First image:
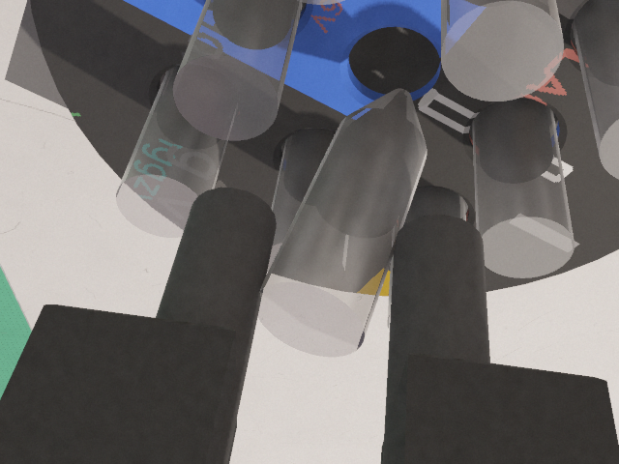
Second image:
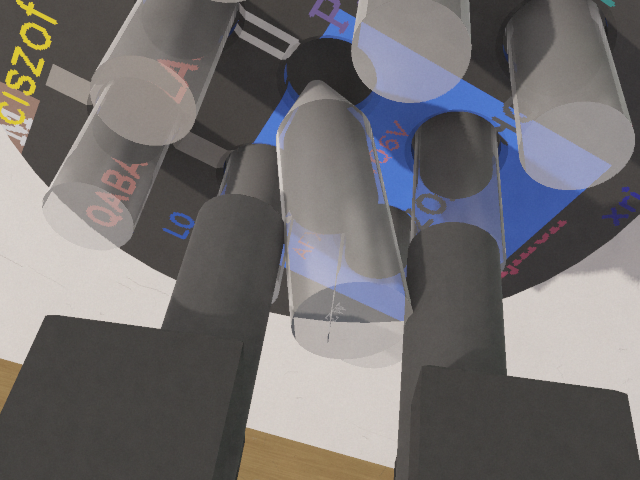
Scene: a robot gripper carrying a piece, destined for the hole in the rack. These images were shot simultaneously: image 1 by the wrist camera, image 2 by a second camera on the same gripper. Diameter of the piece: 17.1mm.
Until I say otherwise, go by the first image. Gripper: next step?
Swing the piece's rear end 11.8 deg right, pivoting on its tip. Move the piece 1.9 mm left and 2.2 mm closer to the camera. Then slide it straight in.
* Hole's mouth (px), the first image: (393, 71)
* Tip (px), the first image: (400, 97)
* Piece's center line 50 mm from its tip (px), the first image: (322, 287)
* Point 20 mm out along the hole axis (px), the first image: (388, 136)
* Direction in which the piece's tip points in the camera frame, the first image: [0.32, -0.69, 0.65]
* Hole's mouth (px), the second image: (329, 83)
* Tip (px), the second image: (316, 89)
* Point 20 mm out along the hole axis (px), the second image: (317, 145)
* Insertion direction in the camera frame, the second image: [0.12, -0.69, 0.71]
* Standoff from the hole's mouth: 5.6 mm
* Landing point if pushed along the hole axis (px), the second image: (319, 73)
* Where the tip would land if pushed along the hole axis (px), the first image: (401, 80)
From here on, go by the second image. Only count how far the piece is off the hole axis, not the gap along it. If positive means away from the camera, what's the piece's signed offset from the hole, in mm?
-1.8 mm
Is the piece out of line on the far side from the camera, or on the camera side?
On the camera side, 1.8 mm.
